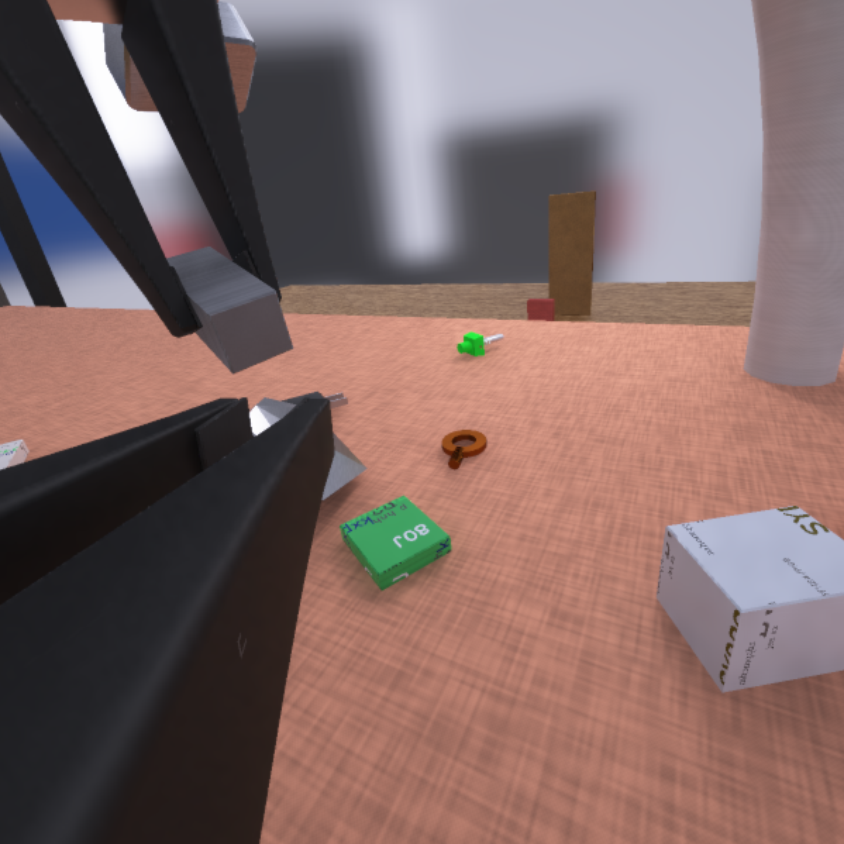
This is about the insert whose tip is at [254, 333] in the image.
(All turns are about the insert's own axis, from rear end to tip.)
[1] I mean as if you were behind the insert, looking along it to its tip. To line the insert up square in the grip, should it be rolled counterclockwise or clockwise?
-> Counterclockwise
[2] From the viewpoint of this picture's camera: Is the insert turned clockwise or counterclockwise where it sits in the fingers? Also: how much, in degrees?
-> Counterclockwise, 6°
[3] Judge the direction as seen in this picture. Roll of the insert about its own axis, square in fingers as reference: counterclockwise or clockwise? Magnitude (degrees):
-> Counterclockwise, 6°
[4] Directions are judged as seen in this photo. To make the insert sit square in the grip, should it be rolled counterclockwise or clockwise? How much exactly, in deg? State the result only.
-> Clockwise, 6°
